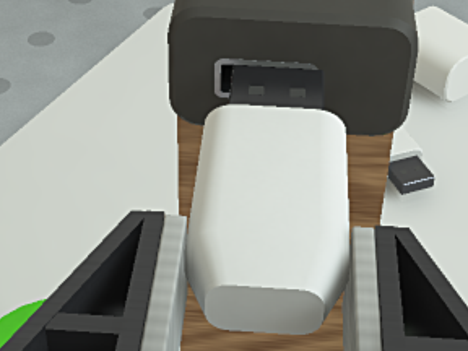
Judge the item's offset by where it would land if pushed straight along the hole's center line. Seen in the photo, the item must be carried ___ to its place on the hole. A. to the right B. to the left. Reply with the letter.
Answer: B

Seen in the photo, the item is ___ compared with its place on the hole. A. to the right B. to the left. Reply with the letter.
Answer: A

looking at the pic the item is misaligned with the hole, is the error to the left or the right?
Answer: to the right

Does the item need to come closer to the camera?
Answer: No.

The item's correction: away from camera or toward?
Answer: Away from the camera.

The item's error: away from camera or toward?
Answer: Toward the camera.
